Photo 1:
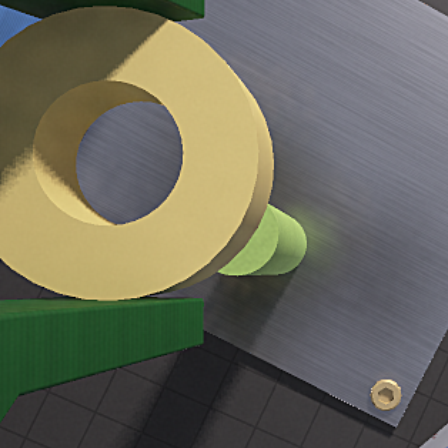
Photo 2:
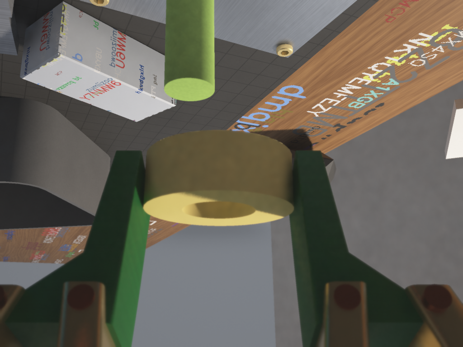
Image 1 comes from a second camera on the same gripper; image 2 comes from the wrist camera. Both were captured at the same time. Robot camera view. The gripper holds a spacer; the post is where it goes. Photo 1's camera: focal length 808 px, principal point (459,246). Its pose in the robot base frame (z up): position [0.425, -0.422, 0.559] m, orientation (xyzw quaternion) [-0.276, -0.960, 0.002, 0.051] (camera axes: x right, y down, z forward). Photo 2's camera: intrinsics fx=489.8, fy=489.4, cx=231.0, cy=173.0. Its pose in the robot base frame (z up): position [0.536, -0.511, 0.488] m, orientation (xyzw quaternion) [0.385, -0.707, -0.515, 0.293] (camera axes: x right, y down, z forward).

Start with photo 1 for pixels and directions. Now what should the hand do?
Shift the spacer 8.3 mm to the right and 7.9 mm toward the bottom of the picture. Then slide it straight on.
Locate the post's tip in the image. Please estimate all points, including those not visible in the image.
(235,233)
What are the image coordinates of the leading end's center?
(142,165)
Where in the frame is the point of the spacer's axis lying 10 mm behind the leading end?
(116,156)
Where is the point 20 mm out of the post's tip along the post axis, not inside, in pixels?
(209,226)
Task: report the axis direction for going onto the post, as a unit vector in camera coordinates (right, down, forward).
[-0.10, 0.03, 0.99]
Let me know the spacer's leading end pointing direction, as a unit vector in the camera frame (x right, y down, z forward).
[-0.09, 0.01, 1.00]
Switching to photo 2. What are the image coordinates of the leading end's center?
(219,157)
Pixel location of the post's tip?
(189,90)
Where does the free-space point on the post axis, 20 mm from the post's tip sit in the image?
(188,160)
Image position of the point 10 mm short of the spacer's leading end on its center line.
(219,198)
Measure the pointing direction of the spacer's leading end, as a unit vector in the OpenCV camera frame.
[0.00, -0.95, 0.31]
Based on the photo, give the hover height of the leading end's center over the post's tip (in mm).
22.1
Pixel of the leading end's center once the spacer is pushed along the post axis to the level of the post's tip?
(218,74)
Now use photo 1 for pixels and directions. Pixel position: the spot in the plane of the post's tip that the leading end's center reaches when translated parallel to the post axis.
(183,183)
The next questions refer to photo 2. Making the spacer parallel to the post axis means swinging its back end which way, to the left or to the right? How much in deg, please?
1 deg right
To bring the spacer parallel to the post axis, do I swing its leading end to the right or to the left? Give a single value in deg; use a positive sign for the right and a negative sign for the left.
-1
